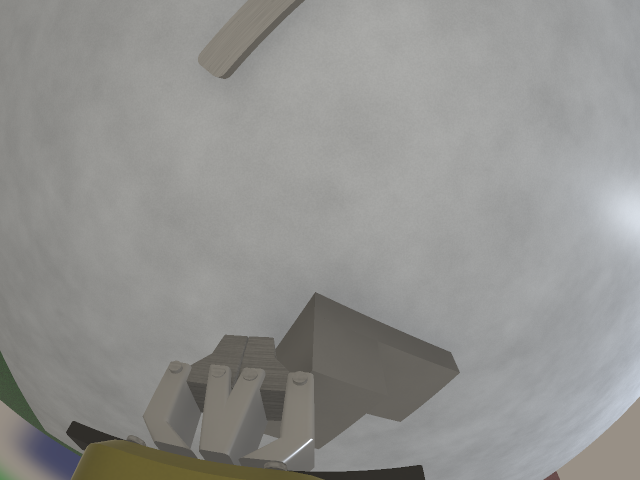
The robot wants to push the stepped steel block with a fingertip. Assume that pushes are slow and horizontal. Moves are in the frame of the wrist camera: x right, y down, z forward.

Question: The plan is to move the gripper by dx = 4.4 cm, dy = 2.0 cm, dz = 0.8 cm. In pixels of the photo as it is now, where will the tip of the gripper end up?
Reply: (363, 389)

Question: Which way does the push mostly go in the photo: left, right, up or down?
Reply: right

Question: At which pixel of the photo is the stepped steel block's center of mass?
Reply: (347, 376)

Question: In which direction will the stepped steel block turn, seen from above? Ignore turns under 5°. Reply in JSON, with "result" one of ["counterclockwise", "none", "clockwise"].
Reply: {"result": "clockwise"}
